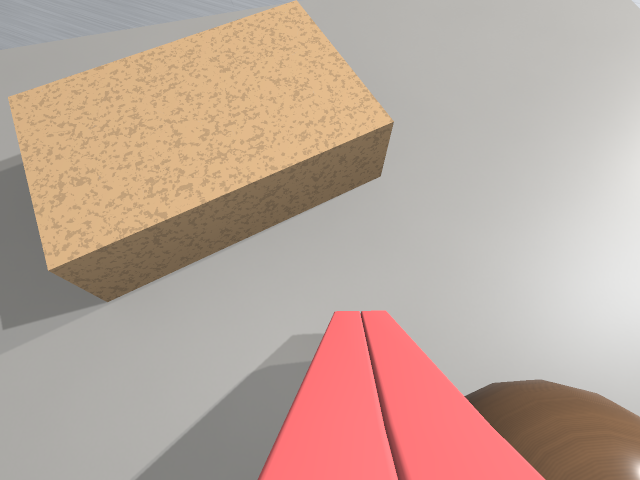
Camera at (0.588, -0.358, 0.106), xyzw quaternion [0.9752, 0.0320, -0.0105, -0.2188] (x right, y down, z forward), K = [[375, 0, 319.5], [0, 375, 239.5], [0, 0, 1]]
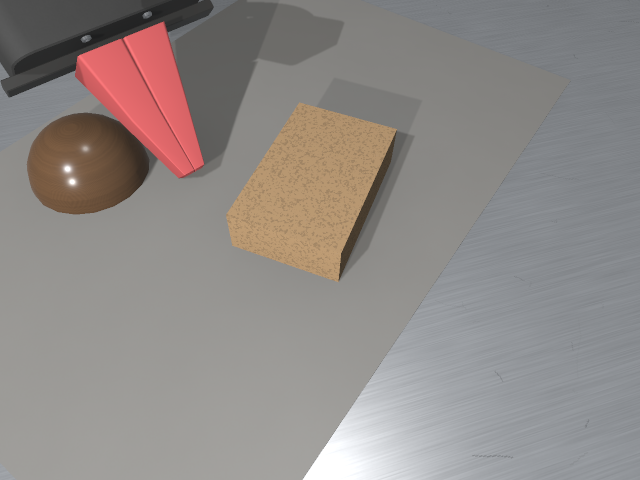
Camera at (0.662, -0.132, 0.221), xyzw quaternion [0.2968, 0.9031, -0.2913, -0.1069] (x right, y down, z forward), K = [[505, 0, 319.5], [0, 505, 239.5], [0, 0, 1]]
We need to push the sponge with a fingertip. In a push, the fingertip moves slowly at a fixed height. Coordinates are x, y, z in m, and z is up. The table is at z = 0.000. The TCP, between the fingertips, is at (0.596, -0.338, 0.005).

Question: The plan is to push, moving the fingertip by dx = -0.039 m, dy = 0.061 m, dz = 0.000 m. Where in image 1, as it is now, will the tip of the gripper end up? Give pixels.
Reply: (247, 144)

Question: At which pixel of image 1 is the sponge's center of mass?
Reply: (209, 139)

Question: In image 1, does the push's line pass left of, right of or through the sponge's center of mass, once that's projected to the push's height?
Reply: Right of it

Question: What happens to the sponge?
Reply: It slides, and turns counterclockwise by about 15° (seen from above).
